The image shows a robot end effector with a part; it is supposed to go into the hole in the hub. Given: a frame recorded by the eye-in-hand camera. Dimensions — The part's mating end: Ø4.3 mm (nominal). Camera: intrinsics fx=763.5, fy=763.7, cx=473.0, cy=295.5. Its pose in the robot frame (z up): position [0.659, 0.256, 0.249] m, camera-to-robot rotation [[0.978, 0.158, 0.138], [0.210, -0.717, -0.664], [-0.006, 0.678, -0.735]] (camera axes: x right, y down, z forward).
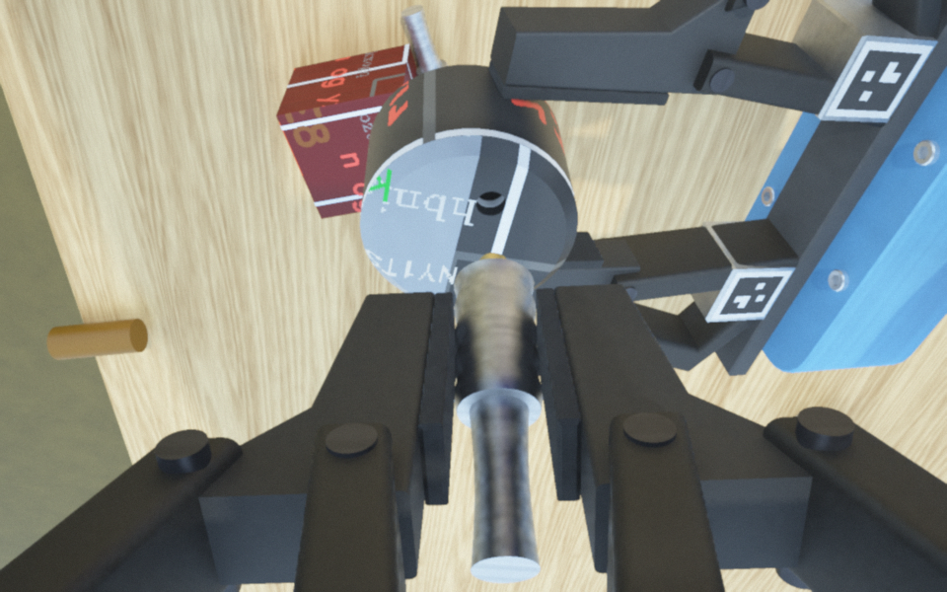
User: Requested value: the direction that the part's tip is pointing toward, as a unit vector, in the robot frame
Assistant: [-0.04, 0.11, -0.99]
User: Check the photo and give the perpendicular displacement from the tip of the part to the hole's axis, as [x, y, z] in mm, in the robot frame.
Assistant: [0.9, -1.1, 0.0]
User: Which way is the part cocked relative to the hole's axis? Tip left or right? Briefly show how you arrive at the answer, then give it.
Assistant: Tip at x=493, y=262
30 mm back along its center line: x=500, y=440
If it were straight, that would be at x=507, y=426
The difference has a component of 8.3 px left
At about 8.25 px/mm, that's 8.3 / 8.25 = 1.0 mm
Its tail end leans asin(1.0 / 30) = 2° that way, so its tip points right
So: right
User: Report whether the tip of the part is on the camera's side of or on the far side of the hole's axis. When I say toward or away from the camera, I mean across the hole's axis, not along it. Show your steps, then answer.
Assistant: Tip at x=493, y=262, hole at x=491, y=204
Gap along the axis ≈ 16.2 mm
Pushed straight in, it lands at x=487, y=197
Its miss has a component of 6.6 px towards the camera
Scale that way ≈ 4.94 px/mm
Offset = 6.6 / 4.94 = 1.3 mm
So: camera's side
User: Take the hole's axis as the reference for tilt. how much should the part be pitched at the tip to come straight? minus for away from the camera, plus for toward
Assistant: -6°
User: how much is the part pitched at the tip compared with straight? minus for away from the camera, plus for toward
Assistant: +6°
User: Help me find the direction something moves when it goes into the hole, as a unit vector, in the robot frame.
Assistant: [-0.04, 0.00, -1.00]
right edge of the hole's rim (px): x=505, y=202
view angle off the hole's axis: 37°
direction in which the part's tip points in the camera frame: [-0.01, -0.76, 0.65]
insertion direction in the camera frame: [-0.04, -0.69, 0.73]
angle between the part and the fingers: 25°
